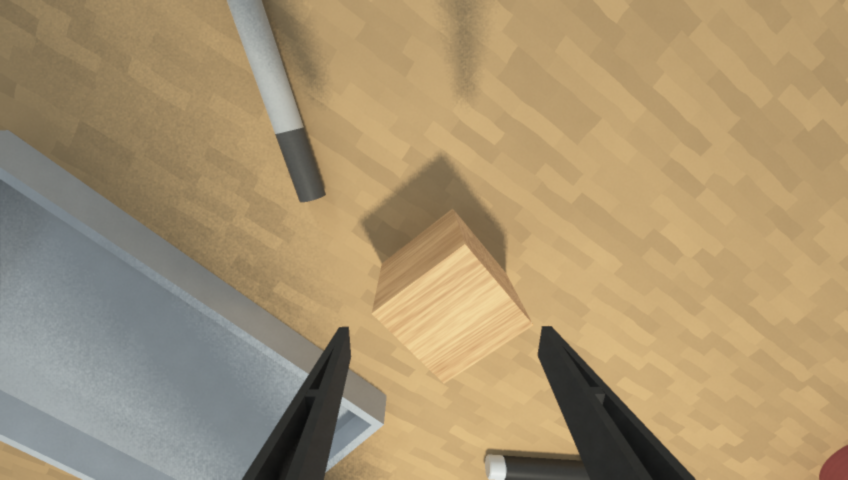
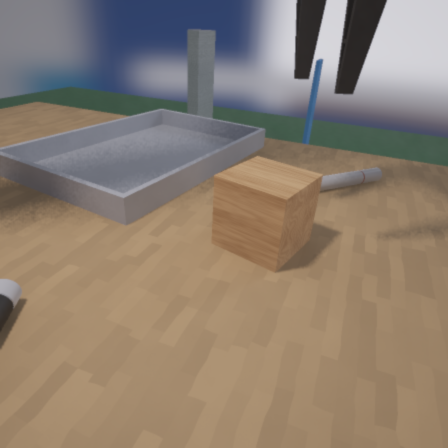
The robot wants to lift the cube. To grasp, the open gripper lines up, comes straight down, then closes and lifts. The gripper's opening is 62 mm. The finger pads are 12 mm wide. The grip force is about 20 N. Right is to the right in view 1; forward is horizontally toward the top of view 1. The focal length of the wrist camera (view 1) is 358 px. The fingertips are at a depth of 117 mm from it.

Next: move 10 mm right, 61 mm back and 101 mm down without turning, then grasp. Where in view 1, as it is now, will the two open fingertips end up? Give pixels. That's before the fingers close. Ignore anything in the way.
(398, 321) and (493, 321)

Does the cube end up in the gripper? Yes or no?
No

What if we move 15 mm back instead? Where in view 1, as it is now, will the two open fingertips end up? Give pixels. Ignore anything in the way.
(353, 377) and (534, 376)

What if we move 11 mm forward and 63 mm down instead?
(370, 239) and (499, 239)

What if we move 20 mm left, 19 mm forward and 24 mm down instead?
(303, 257) and (472, 257)

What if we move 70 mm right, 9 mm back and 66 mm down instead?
(511, 273) and (630, 273)

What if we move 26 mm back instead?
(355, 402) and (530, 400)

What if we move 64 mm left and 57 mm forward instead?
(89, 167) and (326, 168)
